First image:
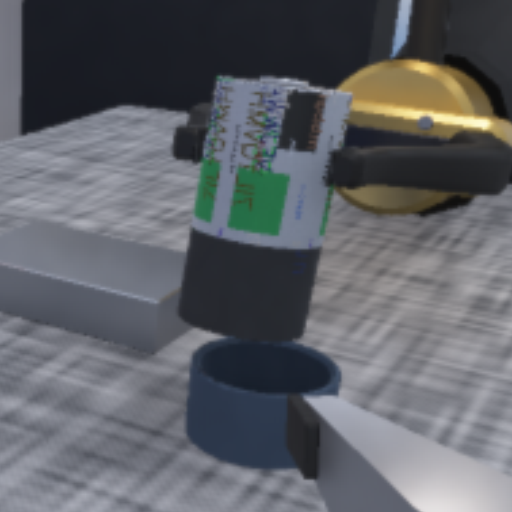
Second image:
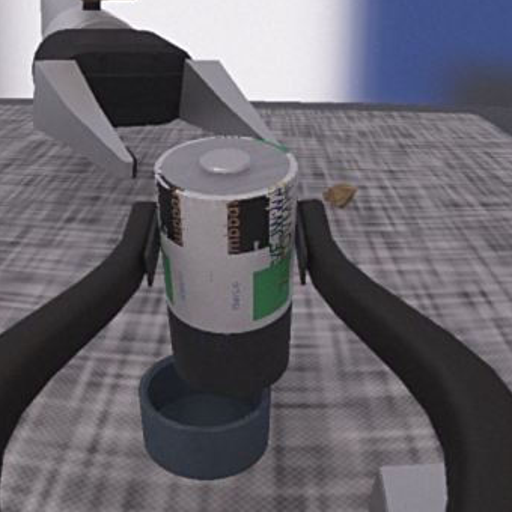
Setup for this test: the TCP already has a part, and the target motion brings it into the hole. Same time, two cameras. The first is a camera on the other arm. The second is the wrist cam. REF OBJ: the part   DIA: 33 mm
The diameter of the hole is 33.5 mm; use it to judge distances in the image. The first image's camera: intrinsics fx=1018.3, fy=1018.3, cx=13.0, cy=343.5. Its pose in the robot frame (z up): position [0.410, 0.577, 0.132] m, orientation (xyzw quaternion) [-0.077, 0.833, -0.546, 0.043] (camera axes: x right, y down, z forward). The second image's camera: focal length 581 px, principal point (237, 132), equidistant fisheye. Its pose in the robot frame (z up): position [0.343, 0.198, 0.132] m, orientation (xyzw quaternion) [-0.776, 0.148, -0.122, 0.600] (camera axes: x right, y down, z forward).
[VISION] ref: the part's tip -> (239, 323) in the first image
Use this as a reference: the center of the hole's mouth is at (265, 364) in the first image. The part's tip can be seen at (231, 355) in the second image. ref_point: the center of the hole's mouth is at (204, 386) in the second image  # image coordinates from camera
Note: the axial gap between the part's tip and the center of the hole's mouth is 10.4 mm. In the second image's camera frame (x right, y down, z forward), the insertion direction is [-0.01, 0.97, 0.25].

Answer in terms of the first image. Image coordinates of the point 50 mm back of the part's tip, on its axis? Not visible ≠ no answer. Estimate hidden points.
(275, 130)

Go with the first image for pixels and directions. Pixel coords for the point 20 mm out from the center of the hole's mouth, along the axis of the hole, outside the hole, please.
(274, 293)

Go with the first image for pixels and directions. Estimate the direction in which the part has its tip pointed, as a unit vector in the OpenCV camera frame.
[-0.11, 0.95, 0.29]

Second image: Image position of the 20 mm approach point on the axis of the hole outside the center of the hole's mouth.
(203, 330)

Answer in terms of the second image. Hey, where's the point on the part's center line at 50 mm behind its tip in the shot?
(226, 204)

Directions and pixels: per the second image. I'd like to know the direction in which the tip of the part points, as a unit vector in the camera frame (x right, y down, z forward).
[0.01, 0.92, 0.39]

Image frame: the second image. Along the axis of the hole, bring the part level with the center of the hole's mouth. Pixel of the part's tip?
(231, 383)

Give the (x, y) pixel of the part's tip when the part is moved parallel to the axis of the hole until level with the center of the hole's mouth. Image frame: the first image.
(235, 359)

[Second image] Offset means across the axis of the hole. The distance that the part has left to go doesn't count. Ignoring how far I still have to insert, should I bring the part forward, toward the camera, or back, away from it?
I should bring it forward.

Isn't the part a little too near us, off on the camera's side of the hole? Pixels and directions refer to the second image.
No

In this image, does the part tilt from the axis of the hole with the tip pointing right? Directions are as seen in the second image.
yes

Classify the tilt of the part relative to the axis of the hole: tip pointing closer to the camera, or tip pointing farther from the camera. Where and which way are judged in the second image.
farther

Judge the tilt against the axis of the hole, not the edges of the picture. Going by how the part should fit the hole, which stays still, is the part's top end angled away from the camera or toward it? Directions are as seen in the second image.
The top end is angled 8 degrees toward the camera.

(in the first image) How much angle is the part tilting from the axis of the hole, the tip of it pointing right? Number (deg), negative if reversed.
-4

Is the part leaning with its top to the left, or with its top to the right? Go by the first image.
Top to the right

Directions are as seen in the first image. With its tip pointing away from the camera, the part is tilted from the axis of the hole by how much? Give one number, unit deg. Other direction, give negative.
-8

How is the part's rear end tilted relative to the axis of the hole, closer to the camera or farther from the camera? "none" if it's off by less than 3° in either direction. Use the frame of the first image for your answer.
farther
